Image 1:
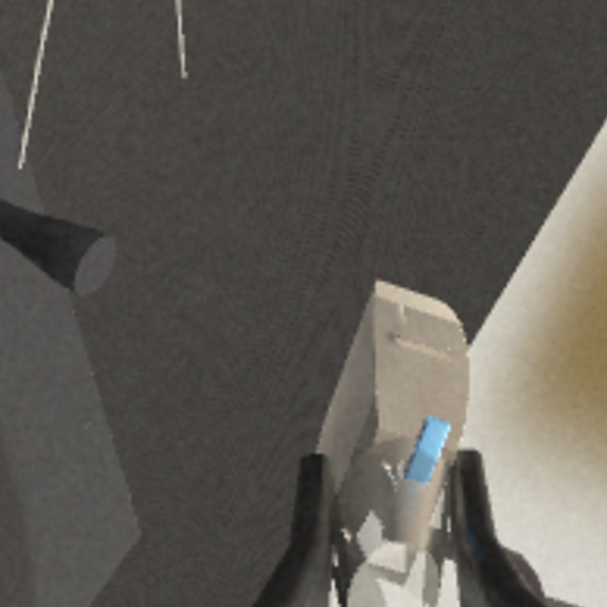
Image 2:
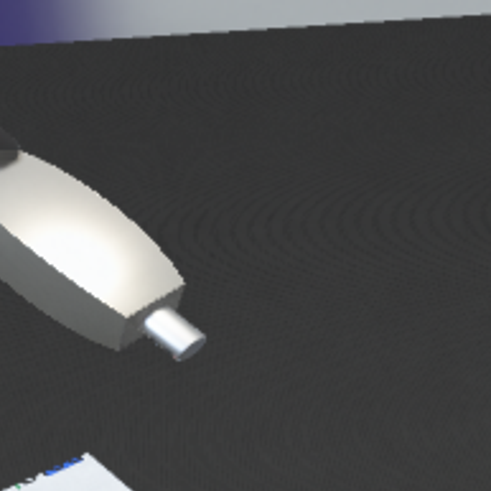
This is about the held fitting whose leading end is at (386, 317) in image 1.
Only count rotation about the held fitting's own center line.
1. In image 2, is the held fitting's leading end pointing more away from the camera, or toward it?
Toward
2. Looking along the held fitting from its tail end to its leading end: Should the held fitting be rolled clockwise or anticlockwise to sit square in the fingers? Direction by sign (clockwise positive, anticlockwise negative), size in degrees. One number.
-21
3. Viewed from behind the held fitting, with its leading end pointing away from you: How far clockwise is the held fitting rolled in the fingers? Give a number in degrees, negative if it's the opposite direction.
21
